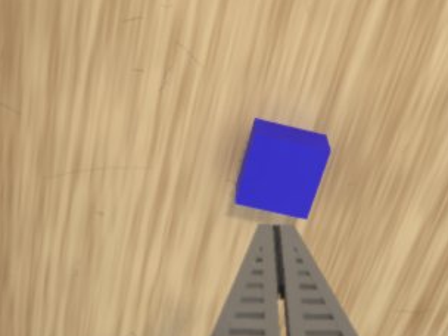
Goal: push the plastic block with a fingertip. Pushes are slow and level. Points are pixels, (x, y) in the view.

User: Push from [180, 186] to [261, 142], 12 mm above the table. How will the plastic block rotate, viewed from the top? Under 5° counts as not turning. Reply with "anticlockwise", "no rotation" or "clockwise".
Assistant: clockwise
